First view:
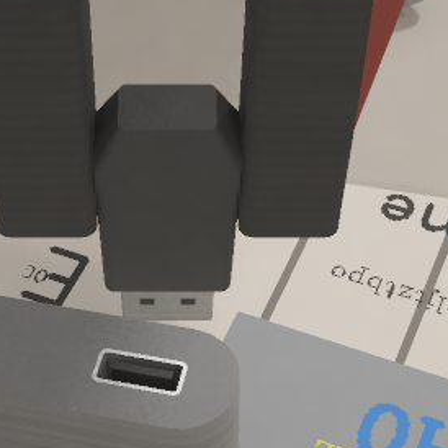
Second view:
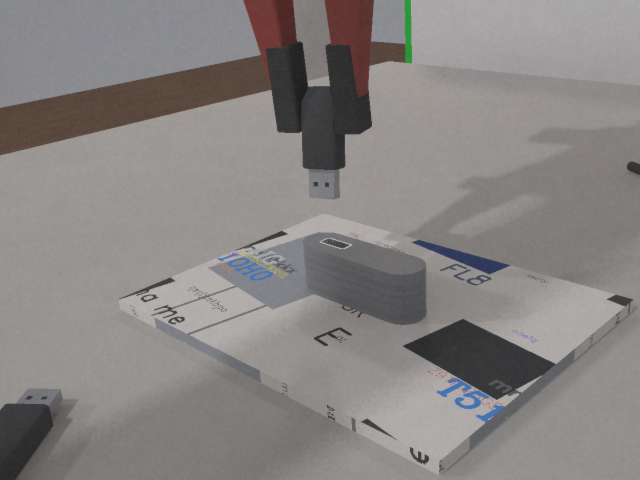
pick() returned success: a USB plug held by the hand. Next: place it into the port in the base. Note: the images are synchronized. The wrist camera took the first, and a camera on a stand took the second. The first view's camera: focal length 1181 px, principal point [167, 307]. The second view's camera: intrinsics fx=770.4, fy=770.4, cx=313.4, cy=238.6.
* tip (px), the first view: [167, 306]
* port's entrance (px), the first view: [139, 371]
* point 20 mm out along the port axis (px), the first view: [129, 289]
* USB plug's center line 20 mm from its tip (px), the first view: [167, 229]
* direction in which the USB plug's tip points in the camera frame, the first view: [0.00, 0.46, 0.89]
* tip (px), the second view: [324, 197]
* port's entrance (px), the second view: [335, 243]
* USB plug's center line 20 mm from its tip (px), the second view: [323, 148]
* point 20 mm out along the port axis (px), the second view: [332, 197]
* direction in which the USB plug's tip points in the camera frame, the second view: [0.02, 0.98, 0.21]
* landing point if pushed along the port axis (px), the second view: [327, 240]
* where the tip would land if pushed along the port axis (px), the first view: [173, 381]
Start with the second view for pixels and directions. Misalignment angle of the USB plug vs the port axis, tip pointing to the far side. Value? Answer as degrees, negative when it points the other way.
-9.9
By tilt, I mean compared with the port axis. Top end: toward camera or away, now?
away
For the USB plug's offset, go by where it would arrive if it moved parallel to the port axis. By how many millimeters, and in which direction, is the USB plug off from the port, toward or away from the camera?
4.3 mm away from the camera
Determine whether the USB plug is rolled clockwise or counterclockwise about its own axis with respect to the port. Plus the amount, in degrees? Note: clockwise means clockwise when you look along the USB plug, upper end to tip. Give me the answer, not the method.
13.8 degrees counterclockwise
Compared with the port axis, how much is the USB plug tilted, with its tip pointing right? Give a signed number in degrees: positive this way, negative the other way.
-2.6
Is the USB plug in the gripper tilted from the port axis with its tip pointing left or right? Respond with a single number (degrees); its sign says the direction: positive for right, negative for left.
-2.6
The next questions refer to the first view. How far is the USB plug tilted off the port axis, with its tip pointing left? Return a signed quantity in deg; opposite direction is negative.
1.9
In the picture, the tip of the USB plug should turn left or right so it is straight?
right
